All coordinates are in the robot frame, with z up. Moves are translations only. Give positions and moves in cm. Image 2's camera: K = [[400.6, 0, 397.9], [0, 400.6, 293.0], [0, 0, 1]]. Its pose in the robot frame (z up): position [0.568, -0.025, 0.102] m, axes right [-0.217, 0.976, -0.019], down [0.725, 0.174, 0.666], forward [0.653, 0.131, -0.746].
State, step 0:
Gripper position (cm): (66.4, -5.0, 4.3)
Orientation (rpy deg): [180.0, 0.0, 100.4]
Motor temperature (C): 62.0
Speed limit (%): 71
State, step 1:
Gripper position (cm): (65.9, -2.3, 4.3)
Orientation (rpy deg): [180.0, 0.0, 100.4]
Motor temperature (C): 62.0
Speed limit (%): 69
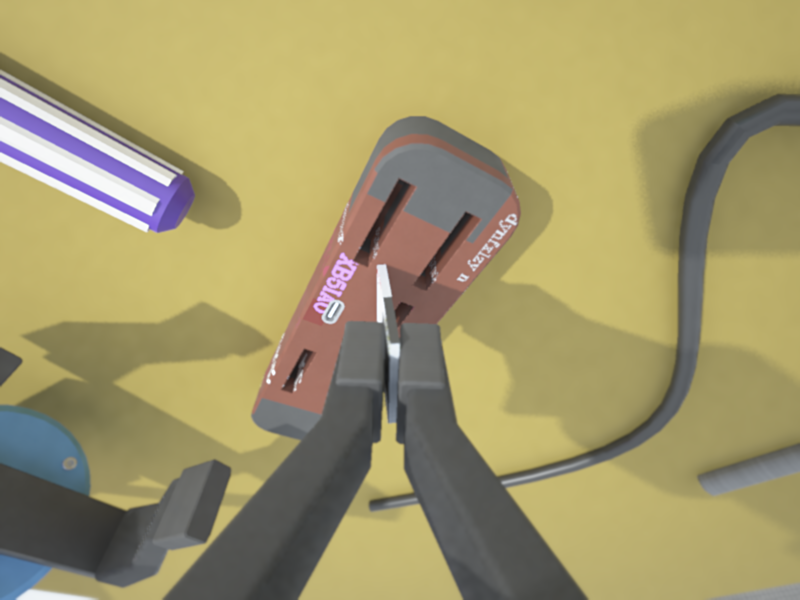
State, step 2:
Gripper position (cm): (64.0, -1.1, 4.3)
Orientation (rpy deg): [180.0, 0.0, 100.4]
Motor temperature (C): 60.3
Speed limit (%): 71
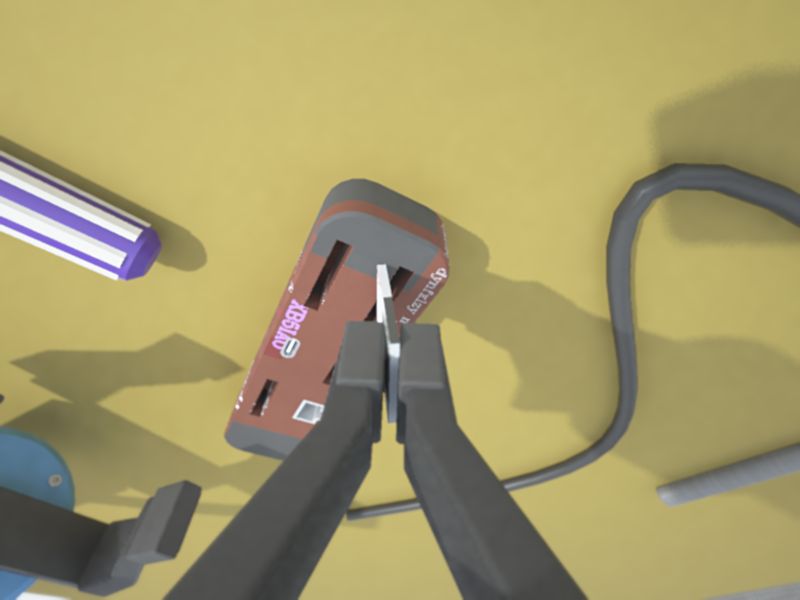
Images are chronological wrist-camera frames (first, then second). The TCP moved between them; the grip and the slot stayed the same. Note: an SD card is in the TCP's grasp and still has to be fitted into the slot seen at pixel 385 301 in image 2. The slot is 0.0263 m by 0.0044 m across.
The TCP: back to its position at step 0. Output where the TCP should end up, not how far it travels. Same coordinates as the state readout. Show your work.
Now at (64.0, -1.1, 4.3)
Move by (2.4, -3.9, 0.0)
x: 64.0 + 2.4 = 66.4
y: -1.1 - 3.9 = -5.0
z: 4.3 + 0.0 = 4.3
=> (66.4, -5.0, 4.3)

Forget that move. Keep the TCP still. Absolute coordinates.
(64.0, -1.1, 4.3)

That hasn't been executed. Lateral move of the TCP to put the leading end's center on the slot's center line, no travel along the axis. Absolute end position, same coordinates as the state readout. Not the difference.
(64.1, -1.0, 4.3)
